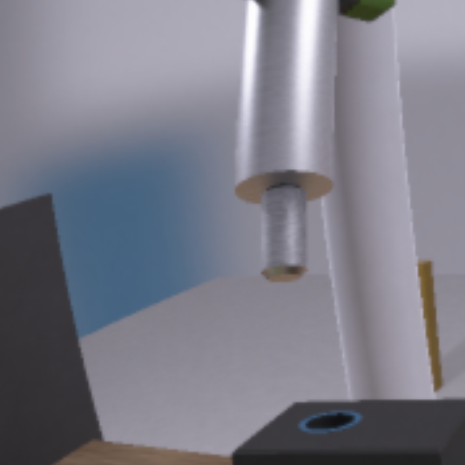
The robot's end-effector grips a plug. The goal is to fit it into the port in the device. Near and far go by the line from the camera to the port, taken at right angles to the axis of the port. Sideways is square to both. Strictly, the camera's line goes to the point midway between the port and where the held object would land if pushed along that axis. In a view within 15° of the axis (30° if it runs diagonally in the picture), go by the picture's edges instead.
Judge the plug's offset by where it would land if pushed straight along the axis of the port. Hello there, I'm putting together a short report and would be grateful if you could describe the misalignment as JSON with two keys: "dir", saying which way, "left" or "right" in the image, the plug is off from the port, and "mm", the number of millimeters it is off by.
{"dir": "left", "mm": 3.5}
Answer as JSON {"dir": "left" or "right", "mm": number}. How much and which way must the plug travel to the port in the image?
{"dir": "right", "mm": 3.5}
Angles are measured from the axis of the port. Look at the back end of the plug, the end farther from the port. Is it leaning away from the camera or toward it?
Away
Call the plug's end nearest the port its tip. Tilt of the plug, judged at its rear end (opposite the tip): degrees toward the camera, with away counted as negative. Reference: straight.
-21°
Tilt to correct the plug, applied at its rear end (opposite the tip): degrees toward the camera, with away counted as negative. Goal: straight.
21°
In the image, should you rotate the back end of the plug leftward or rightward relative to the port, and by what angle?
Leftward, 3°
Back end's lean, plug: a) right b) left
a
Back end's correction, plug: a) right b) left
b
